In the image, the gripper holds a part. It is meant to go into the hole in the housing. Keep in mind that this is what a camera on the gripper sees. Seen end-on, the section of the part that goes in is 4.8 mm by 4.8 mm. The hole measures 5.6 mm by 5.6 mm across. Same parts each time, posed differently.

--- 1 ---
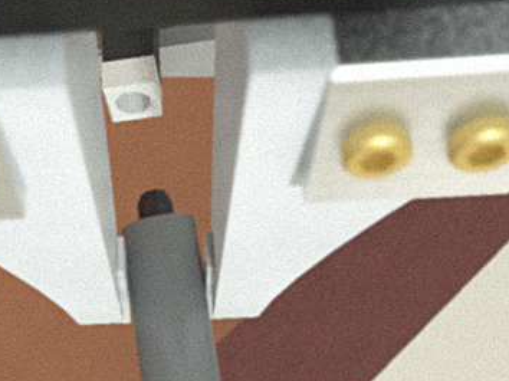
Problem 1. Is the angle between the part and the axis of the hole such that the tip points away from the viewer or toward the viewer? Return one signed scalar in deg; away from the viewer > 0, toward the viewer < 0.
-10

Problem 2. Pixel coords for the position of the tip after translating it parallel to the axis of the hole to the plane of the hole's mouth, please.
[148, 71]

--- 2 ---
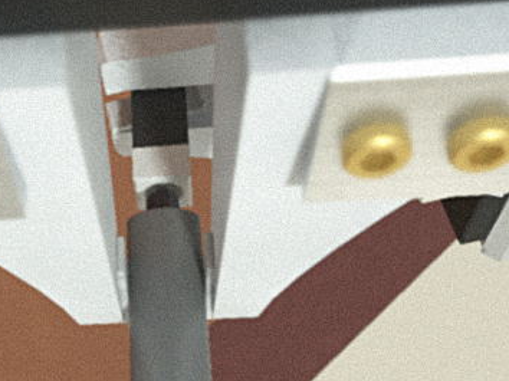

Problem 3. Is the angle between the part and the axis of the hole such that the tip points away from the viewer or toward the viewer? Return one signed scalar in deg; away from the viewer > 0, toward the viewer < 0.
0

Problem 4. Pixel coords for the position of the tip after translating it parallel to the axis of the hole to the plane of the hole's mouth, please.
[161, 184]

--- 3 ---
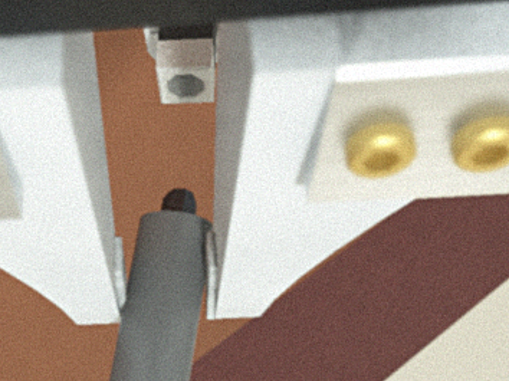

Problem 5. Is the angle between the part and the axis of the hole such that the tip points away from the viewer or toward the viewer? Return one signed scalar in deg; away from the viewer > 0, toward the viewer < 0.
-5

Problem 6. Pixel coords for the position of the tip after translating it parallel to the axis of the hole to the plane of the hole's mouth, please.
[188, 80]

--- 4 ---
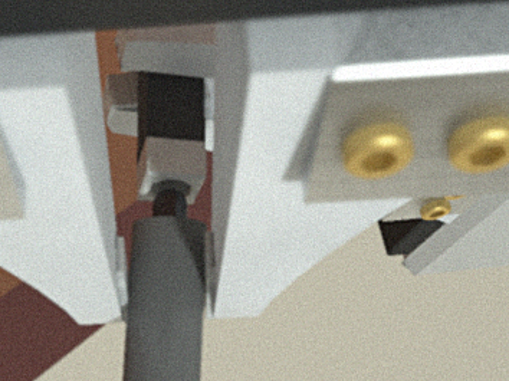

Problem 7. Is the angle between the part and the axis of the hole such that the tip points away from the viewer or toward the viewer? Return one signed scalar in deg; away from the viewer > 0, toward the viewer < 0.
-7

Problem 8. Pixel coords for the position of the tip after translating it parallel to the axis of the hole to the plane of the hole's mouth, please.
[170, 189]

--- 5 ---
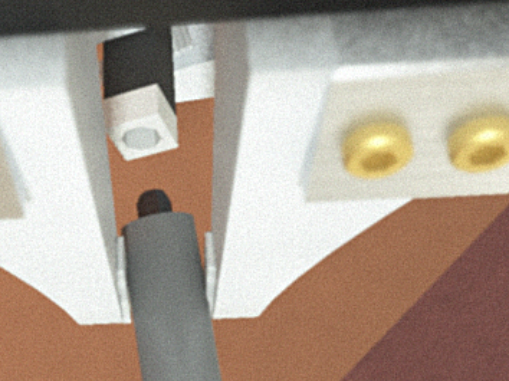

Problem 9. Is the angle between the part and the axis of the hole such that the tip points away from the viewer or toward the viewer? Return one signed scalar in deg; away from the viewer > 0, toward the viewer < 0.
-9

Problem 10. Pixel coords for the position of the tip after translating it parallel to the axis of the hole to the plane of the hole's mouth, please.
[150, 144]

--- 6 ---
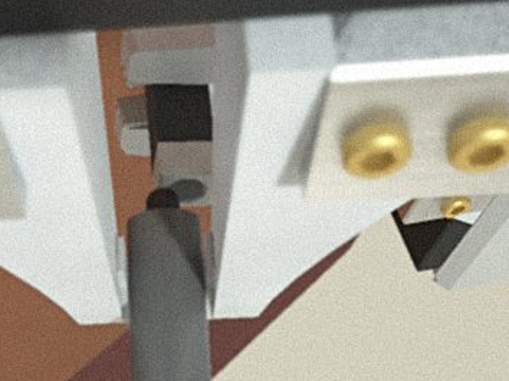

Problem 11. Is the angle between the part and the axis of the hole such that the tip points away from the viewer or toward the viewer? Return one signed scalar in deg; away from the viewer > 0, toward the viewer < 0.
-2

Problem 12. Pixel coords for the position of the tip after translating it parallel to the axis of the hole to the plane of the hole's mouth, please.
[162, 193]

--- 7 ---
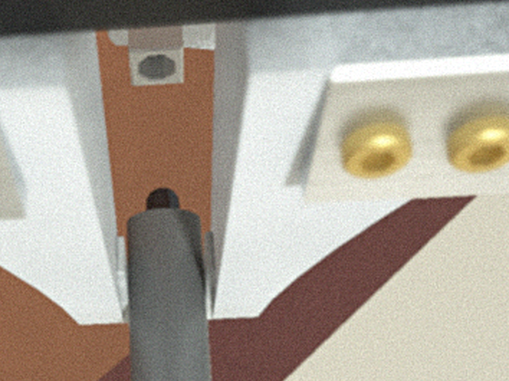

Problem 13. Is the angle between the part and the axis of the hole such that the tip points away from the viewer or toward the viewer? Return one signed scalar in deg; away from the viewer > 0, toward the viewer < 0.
0

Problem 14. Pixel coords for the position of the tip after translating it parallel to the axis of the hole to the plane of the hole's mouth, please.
[156, 68]

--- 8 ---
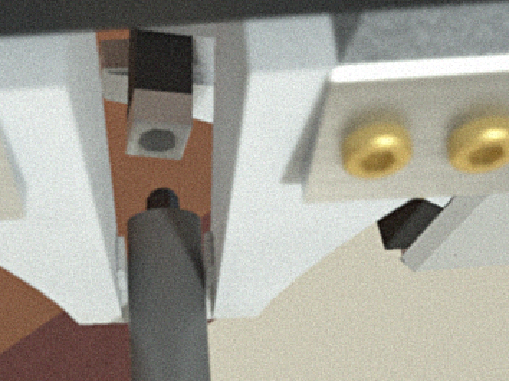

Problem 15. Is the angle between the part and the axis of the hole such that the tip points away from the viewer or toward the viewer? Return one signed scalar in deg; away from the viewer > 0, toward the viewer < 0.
+1

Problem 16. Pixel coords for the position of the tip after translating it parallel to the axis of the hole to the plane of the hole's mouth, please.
[162, 157]
